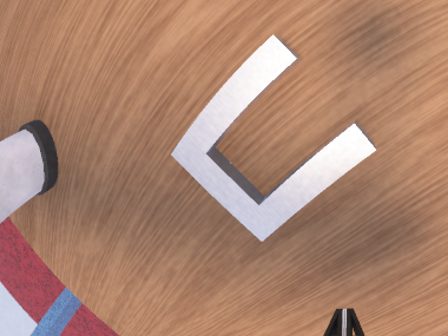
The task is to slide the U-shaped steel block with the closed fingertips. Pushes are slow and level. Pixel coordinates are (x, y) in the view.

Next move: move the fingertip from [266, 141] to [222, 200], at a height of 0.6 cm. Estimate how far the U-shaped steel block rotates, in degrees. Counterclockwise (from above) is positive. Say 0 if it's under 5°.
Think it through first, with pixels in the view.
In the view, it goes mostly down.
The center of mass is at [257, 153].
The push's line passes through the center of mass.
Pushing down, through the center of mass, slides it with almost no turn.
Answer: 0
